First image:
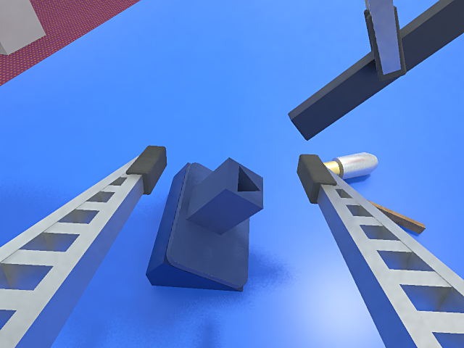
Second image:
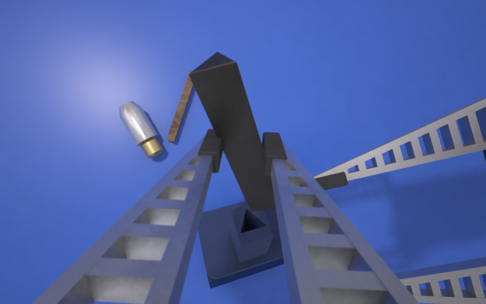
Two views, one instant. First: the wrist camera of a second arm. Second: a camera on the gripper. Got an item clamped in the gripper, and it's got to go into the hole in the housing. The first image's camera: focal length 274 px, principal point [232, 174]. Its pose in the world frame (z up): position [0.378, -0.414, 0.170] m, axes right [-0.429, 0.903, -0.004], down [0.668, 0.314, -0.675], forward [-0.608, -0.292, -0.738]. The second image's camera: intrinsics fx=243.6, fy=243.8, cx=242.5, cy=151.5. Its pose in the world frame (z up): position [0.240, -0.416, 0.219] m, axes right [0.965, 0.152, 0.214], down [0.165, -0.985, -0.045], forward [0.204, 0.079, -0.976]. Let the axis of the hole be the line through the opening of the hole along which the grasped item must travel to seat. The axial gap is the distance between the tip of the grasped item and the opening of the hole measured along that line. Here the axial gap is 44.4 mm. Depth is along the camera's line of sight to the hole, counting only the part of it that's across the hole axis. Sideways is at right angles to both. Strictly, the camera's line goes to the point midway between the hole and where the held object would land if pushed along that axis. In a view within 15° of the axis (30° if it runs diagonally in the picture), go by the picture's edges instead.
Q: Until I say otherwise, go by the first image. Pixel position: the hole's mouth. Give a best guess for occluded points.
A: [246, 182]
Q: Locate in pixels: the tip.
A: [294, 125]
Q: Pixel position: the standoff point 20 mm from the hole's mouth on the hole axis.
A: [271, 163]
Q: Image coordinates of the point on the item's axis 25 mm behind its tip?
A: [347, 86]
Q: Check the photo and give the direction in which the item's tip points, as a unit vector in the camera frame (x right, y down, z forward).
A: [-0.77, 0.56, 0.31]
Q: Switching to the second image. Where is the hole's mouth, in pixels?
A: [251, 222]
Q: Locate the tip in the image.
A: [266, 202]
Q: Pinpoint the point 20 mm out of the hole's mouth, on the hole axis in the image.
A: [253, 208]
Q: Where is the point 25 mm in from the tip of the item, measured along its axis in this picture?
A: [254, 170]
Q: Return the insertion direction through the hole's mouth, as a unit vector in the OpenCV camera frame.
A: [-0.04, 0.64, 0.77]
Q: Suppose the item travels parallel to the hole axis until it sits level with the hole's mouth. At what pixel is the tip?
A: [258, 235]
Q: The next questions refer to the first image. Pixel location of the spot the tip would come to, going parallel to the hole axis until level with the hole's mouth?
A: [231, 176]
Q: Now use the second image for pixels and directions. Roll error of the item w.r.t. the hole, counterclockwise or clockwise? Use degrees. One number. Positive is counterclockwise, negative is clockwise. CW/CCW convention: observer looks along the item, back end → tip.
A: -20
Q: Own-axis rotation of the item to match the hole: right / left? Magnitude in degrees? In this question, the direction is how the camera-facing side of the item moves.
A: 20° right
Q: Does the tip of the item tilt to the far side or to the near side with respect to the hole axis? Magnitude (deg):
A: 4° to the near side
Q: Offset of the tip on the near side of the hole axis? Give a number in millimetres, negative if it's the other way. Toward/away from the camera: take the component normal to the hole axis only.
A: +7.8
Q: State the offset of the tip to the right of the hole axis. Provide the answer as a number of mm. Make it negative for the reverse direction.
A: +6.5
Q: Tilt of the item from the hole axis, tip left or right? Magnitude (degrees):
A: 20° right
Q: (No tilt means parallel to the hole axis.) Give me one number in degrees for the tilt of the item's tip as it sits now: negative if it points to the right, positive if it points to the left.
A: -20°
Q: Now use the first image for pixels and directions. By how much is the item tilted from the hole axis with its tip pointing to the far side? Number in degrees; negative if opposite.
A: -20
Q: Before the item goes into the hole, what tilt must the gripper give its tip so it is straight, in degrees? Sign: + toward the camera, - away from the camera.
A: -20°
